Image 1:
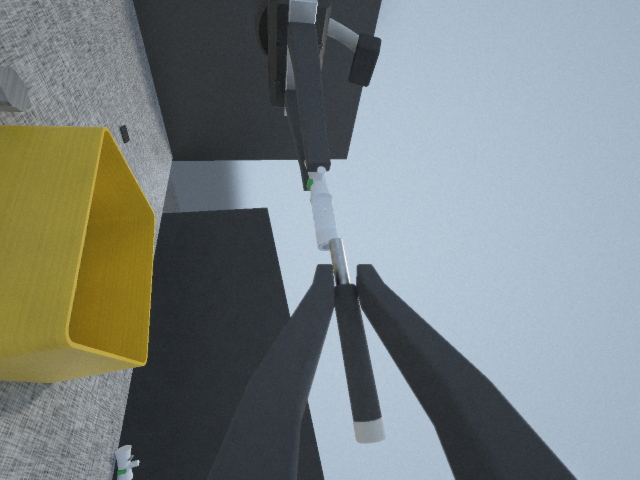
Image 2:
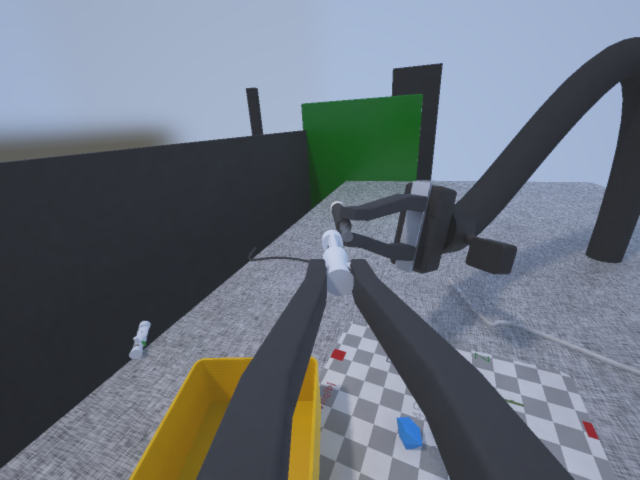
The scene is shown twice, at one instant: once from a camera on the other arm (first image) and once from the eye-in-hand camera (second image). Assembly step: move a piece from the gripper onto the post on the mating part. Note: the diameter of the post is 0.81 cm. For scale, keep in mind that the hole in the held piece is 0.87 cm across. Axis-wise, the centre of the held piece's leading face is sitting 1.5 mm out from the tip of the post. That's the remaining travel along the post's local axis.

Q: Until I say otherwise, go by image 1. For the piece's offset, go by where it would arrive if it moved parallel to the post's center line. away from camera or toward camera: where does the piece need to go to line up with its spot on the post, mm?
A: toward camera, 11 mm
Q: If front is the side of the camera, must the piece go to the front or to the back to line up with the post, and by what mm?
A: To the front, 11 mm.
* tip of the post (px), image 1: [335, 240]
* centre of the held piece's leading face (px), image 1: [329, 246]
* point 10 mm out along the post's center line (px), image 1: [332, 225]
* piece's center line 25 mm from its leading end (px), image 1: [323, 211]
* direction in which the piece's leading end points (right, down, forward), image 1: [0.14, 0.90, -0.40]
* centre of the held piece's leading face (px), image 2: [331, 239]
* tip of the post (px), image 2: [347, 237]
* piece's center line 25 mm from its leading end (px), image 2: [334, 252]
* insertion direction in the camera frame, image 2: [-0.02, -0.33, 0.94]
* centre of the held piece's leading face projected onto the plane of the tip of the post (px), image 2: [331, 238]
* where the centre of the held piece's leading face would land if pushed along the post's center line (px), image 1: [329, 248]
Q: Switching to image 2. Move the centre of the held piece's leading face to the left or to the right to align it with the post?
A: right
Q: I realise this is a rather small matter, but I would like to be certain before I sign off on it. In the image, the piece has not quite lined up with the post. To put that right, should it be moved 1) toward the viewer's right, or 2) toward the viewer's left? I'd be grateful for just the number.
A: 1
